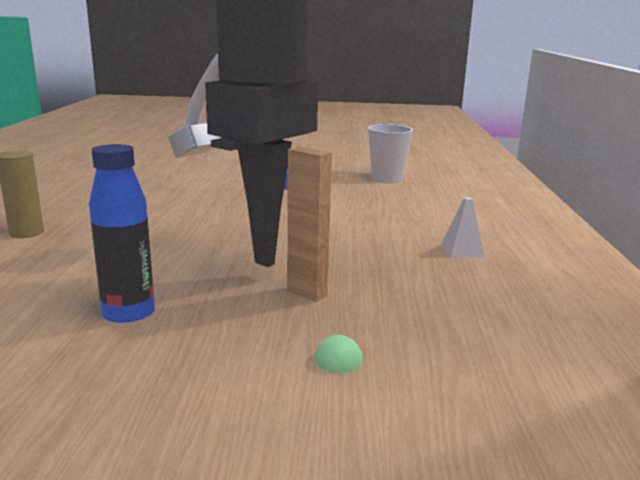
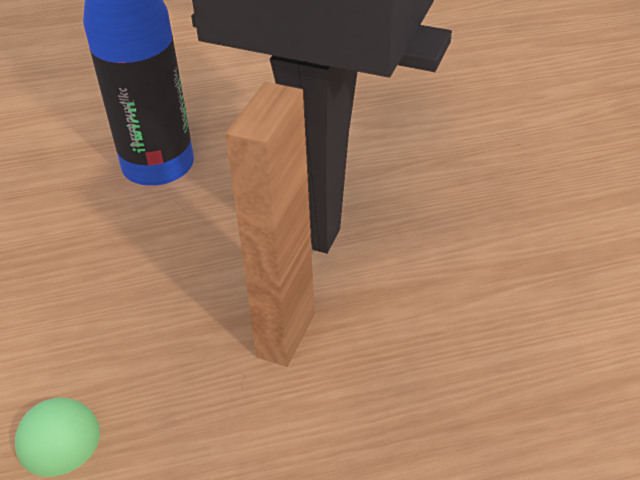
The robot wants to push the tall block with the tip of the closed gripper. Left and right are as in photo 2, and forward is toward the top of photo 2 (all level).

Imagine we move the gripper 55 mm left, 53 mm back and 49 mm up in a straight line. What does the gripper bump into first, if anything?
The tall block
